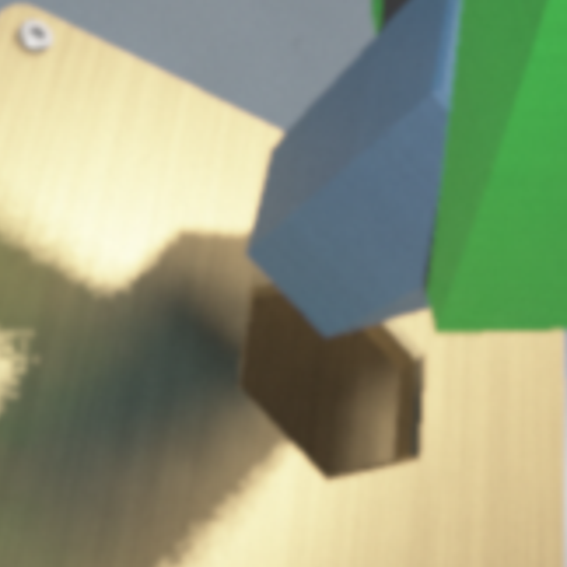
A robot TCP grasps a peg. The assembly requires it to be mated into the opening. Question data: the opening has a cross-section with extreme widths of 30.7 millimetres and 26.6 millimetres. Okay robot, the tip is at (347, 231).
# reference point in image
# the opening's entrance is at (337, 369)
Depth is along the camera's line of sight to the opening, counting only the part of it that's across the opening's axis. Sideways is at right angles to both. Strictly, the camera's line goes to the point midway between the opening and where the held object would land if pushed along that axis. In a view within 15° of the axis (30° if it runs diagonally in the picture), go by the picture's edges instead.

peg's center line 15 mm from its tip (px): (393, 197)
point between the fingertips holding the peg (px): (479, 161)
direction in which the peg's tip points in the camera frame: [-0.24, 0.31, 0.92]
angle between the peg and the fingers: 34 deg
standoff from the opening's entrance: 13 mm
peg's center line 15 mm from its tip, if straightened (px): (420, 170)
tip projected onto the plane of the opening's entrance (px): (290, 277)

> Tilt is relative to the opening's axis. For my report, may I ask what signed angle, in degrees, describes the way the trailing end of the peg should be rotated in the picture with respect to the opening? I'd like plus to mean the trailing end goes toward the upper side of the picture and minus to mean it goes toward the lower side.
+3°

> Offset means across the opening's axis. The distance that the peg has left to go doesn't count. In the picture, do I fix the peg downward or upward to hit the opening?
Fix it downward in the picture.

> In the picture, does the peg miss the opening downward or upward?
It misses upward in the picture.

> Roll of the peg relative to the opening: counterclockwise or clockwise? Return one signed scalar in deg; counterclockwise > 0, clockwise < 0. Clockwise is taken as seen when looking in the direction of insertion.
2

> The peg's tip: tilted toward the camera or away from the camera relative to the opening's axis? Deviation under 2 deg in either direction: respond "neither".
away

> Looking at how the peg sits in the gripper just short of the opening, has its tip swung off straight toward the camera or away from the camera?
Its tip has swung 22° away from the camera.
